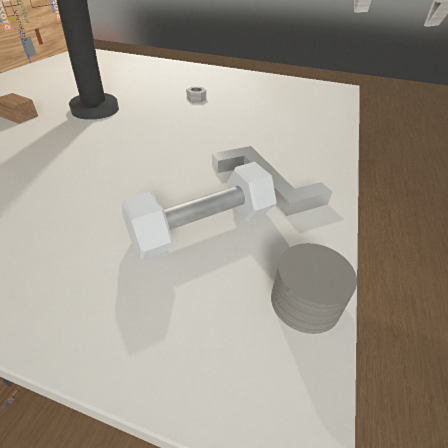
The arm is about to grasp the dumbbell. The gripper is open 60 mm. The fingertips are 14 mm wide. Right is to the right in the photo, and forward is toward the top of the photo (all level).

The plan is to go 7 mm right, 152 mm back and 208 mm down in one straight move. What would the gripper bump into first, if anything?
The cylinder
